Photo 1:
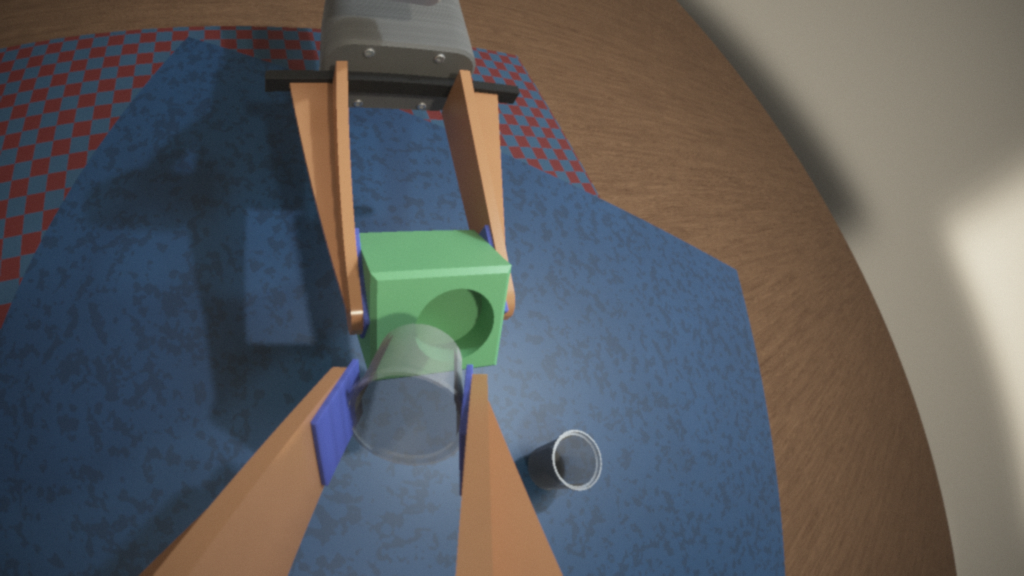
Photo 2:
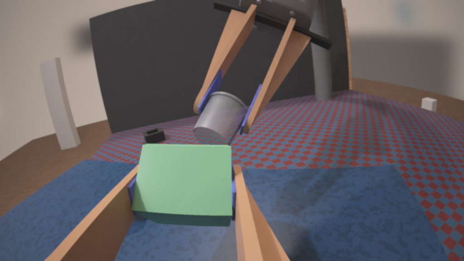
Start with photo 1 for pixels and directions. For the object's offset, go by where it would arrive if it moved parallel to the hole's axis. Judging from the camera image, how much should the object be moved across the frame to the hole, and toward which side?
16.1 mm toward the right
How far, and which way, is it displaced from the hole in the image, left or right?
16.1 mm left
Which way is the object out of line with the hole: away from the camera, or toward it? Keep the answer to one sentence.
It is out of line toward the camera.
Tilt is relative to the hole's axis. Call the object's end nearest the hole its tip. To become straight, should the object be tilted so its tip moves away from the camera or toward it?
It should be tilted so its tip moves toward the camera.
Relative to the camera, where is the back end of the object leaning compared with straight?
Toward the camera
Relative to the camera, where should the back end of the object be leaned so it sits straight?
Away from the camera
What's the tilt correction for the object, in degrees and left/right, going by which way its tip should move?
21° left
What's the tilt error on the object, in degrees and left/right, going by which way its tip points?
21° right
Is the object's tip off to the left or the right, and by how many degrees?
The right, 21°
